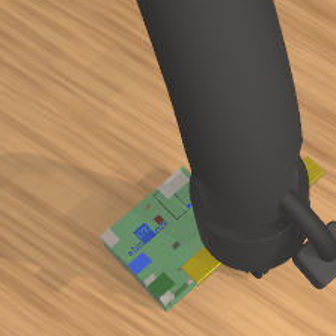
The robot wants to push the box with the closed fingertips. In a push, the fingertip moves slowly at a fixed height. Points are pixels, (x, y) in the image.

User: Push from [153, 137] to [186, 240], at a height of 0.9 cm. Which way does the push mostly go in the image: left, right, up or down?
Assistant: down

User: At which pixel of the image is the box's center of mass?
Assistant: [174, 238]

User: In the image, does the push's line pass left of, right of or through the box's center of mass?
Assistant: Right of it

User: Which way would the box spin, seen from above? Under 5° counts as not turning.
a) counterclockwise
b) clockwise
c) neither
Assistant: b
